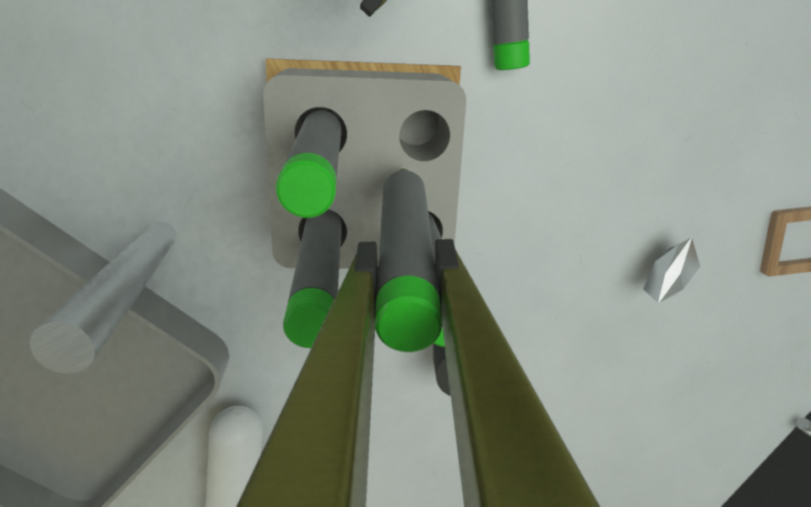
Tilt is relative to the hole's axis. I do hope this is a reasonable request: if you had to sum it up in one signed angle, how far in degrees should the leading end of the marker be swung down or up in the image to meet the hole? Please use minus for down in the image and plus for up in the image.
-4°

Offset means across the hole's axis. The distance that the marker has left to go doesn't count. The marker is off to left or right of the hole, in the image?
Left

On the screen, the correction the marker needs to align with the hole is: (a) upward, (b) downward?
(a) upward

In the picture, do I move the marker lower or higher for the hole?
Move it higher in the picture.

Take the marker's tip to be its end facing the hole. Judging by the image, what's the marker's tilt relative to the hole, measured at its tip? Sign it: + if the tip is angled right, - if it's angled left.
4°

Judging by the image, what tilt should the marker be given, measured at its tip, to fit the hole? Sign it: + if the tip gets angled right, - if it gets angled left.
-4°
